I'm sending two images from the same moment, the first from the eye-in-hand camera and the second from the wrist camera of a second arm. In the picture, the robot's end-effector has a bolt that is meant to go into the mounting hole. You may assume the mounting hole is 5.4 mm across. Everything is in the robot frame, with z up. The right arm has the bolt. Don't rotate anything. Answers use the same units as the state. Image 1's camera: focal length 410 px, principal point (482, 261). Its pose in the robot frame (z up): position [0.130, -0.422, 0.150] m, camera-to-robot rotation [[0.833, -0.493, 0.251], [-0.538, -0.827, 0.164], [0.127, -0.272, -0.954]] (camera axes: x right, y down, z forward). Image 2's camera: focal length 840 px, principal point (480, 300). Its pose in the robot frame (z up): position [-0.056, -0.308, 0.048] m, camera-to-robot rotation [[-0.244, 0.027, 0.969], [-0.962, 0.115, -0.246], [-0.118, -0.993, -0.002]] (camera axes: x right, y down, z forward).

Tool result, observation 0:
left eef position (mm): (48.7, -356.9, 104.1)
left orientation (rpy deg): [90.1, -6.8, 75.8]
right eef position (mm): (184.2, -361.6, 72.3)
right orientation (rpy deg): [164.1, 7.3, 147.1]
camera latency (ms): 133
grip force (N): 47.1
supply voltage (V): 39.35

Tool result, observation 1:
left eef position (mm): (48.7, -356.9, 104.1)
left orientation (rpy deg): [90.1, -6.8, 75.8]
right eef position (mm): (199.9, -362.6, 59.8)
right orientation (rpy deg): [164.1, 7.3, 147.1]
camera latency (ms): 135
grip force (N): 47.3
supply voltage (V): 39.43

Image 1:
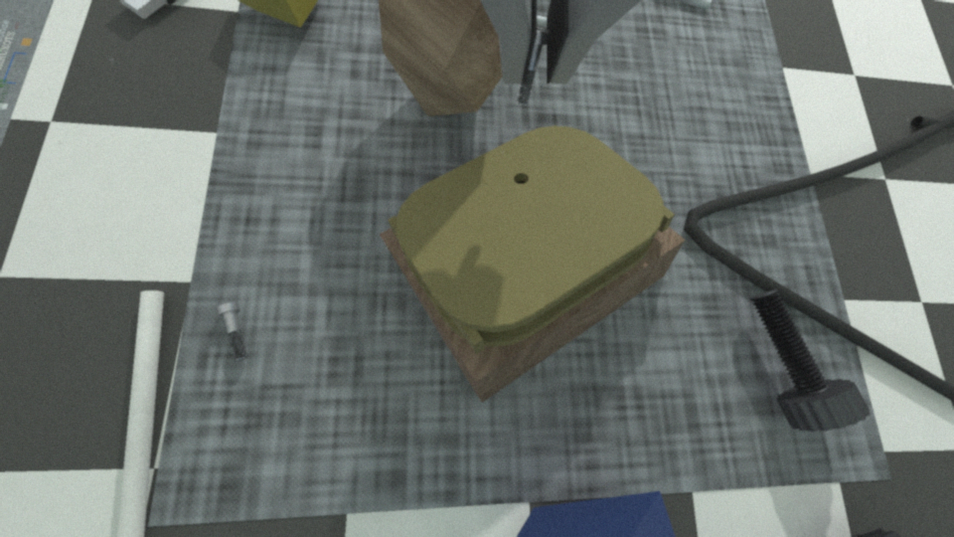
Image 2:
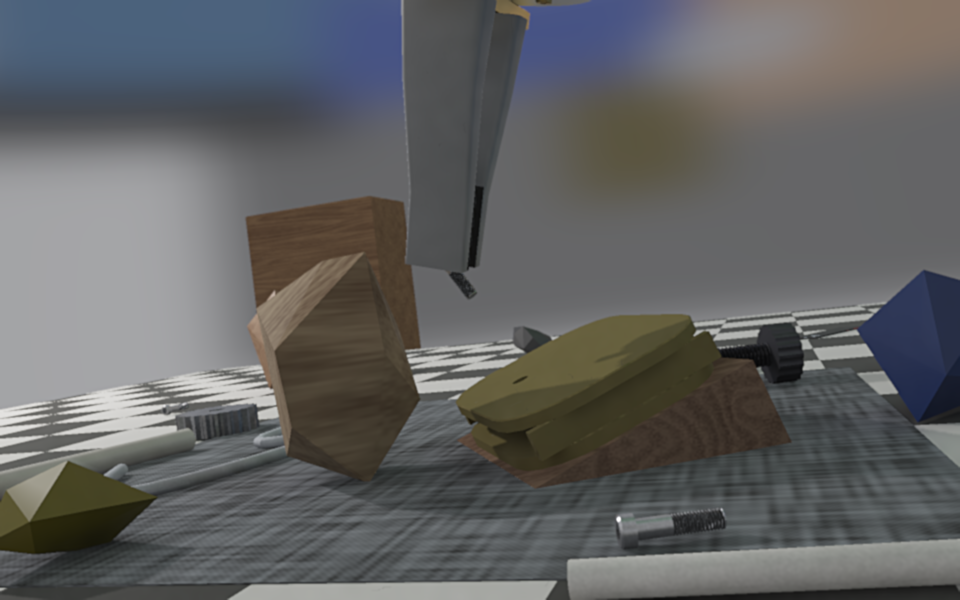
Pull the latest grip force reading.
47.3 N
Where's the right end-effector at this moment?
(199.9, -362.6, 59.8)
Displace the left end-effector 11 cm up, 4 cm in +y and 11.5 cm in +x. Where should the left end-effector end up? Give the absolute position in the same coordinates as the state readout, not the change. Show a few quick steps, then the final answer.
Now at (48.7, -356.9, 104.1)
Move by (115.0, 40.0, 110.0)
x: 48.7 + 115.0 = 163.7
y: -356.9 + 40.0 = -316.9
z: 104.1 + 110.0 = 214.1
Answer: (163.7, -316.9, 214.1)
